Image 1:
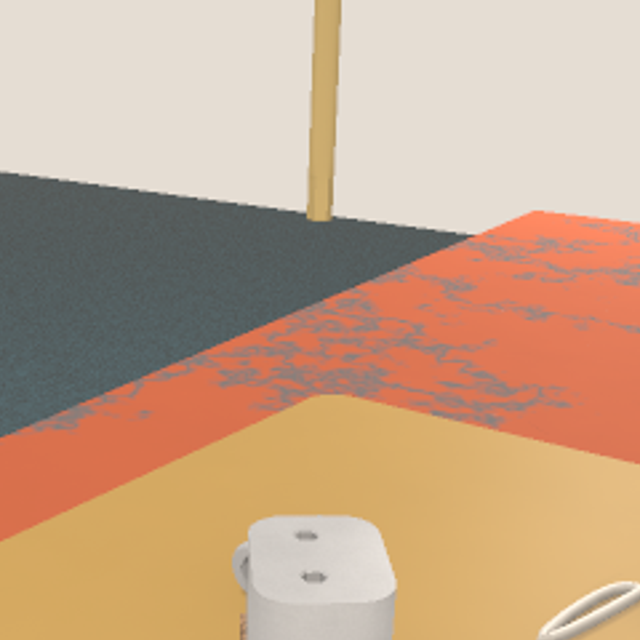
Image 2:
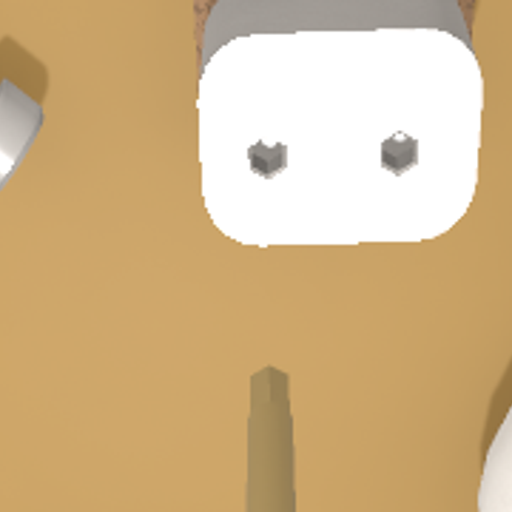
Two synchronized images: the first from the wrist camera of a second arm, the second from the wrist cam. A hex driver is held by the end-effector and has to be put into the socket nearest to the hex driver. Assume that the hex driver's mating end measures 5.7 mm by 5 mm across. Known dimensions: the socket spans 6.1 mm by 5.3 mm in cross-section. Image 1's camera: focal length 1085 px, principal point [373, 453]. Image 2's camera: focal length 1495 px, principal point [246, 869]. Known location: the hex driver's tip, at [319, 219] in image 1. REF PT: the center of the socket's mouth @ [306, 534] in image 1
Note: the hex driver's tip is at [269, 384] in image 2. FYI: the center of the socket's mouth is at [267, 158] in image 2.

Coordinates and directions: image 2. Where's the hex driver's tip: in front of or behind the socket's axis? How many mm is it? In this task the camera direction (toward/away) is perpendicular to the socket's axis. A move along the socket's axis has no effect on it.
0.0 mm
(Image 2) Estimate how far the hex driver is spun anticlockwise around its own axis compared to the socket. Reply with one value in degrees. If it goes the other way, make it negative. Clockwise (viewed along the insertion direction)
0
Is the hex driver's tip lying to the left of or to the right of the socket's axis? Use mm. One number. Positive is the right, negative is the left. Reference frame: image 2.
0.0
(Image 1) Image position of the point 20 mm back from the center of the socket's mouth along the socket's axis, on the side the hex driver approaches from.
[309, 461]
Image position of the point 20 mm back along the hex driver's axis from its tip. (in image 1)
[323, 128]
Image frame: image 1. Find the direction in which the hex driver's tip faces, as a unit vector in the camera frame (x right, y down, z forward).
[-0.06, 0.93, 0.36]
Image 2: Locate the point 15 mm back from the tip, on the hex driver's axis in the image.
[270, 442]
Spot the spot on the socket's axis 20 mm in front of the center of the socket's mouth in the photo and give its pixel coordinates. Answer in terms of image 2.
[268, 205]
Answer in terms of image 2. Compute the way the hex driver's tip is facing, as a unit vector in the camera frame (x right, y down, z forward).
[0.01, -0.71, 0.70]
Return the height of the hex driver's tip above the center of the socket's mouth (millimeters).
79.0
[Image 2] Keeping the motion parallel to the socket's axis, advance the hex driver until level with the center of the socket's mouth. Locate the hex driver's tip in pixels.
[267, 158]
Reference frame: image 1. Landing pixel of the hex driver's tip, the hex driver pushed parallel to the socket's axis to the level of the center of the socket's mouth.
[306, 534]
